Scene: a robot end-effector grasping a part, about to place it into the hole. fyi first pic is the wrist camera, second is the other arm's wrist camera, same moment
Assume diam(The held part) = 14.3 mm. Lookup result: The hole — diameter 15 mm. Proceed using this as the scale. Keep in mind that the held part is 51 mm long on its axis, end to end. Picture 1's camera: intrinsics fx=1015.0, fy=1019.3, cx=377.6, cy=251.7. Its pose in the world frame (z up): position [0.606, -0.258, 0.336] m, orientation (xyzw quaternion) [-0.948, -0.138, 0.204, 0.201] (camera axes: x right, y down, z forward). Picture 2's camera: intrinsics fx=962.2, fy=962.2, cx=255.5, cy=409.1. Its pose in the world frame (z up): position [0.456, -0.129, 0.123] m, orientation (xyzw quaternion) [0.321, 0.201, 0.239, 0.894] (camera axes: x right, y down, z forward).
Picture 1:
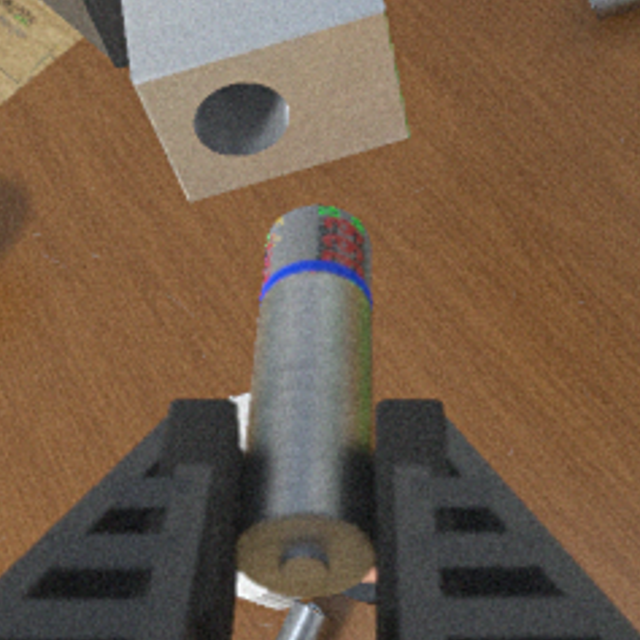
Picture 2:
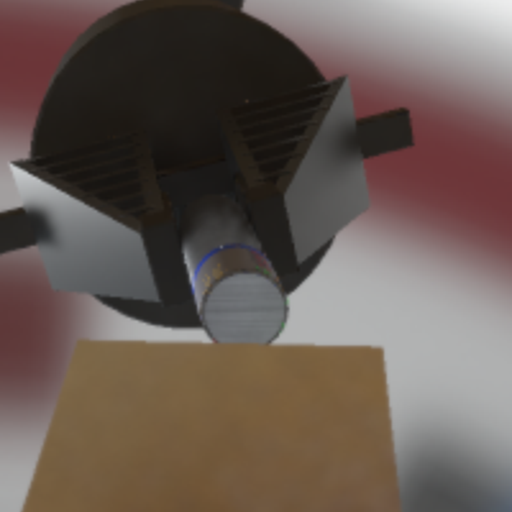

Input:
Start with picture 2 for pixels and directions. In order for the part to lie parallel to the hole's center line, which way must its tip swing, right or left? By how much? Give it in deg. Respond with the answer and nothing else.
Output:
9° left
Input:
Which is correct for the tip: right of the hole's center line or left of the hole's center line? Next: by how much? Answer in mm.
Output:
7 mm right
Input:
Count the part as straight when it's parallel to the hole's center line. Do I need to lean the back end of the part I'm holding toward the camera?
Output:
Yes.
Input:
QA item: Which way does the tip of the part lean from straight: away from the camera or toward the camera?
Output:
The tip leans 14° toward the camera.
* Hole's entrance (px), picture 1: (241, 120)
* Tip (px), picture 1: (319, 245)
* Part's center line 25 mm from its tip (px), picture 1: (312, 376)
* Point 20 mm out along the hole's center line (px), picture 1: (262, 212)
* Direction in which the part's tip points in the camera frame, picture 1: [-0.02, -0.62, 0.78]
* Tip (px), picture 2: (244, 312)
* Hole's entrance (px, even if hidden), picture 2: (186, 427)
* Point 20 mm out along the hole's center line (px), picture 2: (198, 343)
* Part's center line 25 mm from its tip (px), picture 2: (227, 265)
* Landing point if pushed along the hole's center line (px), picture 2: (234, 428)
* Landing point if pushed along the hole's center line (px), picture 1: (282, 108)
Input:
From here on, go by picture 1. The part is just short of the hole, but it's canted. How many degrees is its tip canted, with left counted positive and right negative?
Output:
-11°
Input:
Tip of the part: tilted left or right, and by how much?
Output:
Right by 11°
